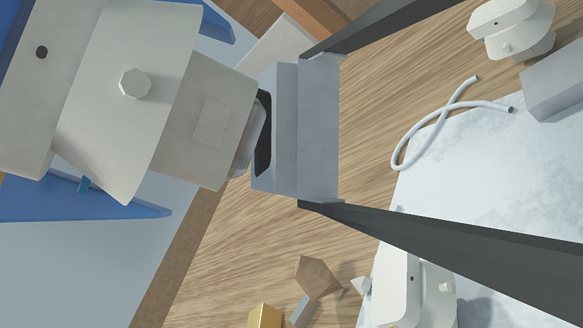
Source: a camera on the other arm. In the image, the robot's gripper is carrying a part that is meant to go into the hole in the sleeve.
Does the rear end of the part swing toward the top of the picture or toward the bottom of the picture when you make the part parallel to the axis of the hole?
down
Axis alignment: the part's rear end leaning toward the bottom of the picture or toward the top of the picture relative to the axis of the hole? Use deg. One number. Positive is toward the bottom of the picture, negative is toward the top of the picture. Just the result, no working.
-19.2
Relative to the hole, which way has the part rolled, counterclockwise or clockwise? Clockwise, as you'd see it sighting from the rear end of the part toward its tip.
clockwise
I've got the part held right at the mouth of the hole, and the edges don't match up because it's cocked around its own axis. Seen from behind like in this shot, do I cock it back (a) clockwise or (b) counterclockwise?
b
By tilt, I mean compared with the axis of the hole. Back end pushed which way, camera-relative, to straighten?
Away from the camera.
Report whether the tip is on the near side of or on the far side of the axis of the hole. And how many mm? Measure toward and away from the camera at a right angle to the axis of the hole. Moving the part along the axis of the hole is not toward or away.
near side, 25 mm
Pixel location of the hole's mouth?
[262, 131]
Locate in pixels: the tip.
[247, 142]
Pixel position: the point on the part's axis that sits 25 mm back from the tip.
[173, 112]
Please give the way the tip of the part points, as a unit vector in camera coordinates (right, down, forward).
[0.84, 0.33, 0.43]
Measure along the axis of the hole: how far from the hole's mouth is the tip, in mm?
12 mm
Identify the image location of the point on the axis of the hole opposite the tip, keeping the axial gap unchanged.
[231, 130]
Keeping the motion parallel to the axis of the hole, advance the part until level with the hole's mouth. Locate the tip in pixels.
[284, 143]
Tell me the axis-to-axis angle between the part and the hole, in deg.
19.8 deg
